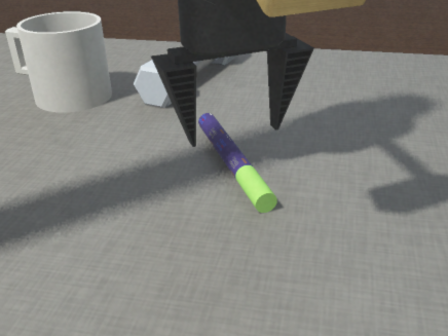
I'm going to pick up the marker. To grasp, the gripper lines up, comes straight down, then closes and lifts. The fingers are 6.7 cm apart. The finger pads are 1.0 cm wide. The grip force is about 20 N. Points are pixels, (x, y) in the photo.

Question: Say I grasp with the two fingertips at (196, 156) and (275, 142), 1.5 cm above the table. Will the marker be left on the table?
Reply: Yes
